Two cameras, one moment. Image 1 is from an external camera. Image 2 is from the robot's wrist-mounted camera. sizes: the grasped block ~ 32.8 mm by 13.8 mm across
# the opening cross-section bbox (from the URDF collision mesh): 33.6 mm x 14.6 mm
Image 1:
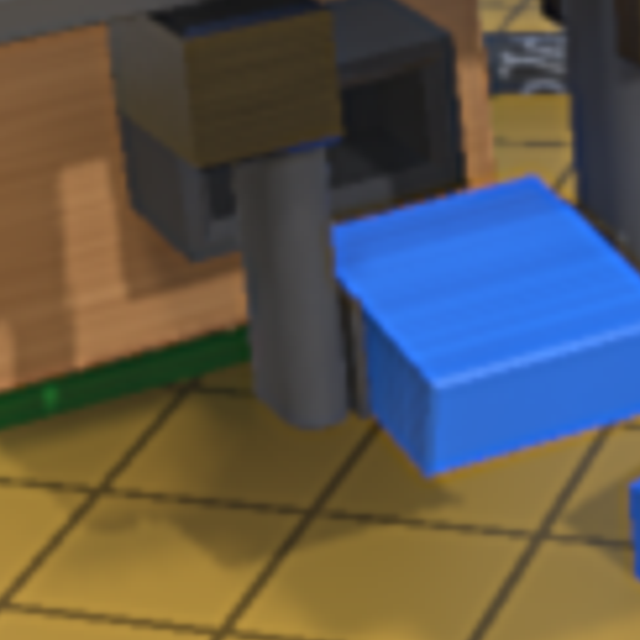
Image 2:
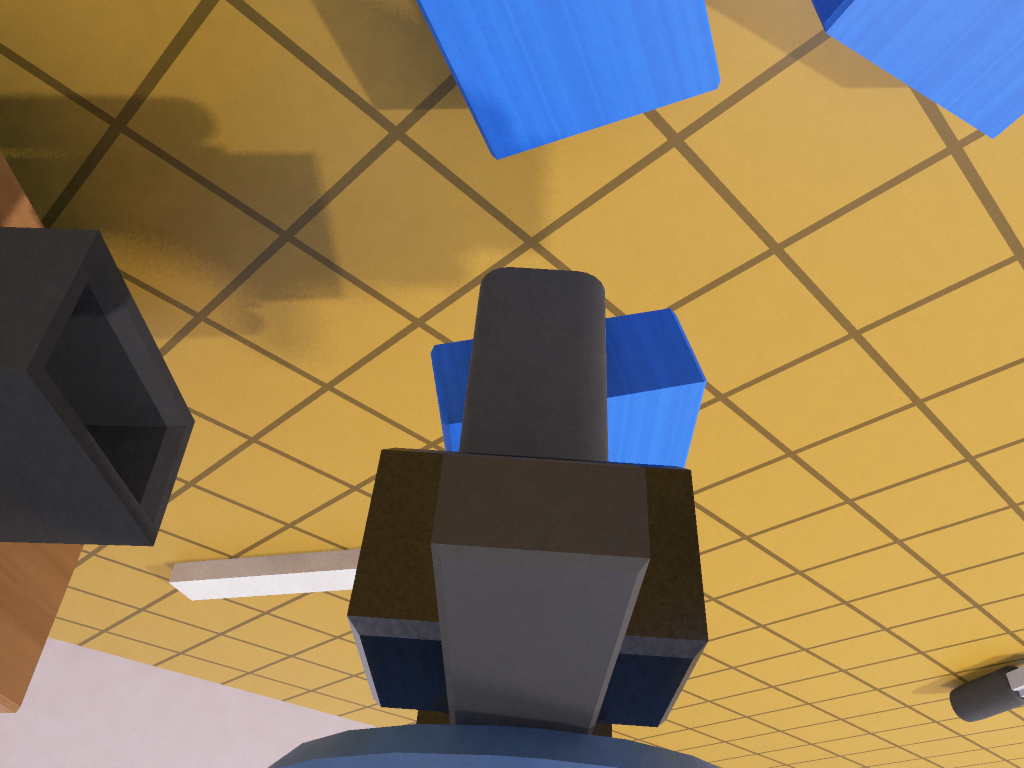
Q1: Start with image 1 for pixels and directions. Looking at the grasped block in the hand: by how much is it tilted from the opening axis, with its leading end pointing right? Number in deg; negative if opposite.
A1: -4

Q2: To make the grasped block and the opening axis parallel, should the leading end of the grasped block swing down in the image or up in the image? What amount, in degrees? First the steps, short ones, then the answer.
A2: Leading end at [415, 247]
30 mm back along its center line: [535, 376]
If it were straight, that would be at [524, 333]
The difference has a component of 48.0 px down in the image
At about 7.87 px/mm, that's 48.0 / 7.87 = 6.1 mm
Its rear end leans asin(6.1 / 30) = 12° that way, so its leading end points up in the image
Answer: down, 12°

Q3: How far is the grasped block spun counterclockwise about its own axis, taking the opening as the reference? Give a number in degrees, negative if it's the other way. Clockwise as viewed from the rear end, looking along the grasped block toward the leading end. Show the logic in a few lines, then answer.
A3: Across its leading end, its midline runs from [303, 277] to [525, 218]
Matched to the opening, that would run from [303, 280] to [525, 214]
So it's rolled about 2° clockwise
Answer: -2

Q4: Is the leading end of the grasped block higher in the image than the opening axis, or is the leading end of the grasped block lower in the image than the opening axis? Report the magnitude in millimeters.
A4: higher, 2.3 mm

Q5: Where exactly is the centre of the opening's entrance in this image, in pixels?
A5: [323, 148]

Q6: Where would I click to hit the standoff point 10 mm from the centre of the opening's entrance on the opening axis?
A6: [352, 171]

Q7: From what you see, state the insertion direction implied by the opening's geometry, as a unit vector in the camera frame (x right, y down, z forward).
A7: [-0.32, -0.30, 0.90]

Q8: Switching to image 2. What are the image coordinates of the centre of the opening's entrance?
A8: [128, 401]

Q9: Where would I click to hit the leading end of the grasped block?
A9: [446, 456]

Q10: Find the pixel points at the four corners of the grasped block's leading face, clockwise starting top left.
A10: [430, 353], [442, 424], [461, 546], [449, 480]

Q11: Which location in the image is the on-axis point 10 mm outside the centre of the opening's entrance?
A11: [199, 403]

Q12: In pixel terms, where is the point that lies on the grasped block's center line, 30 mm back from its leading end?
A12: [645, 422]

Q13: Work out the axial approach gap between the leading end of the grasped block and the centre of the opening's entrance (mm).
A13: 44.9 mm

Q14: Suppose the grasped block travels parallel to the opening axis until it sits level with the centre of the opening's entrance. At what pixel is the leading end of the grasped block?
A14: [137, 447]

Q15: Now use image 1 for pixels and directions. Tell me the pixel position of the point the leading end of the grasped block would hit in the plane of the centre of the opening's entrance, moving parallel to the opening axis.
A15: [276, 138]
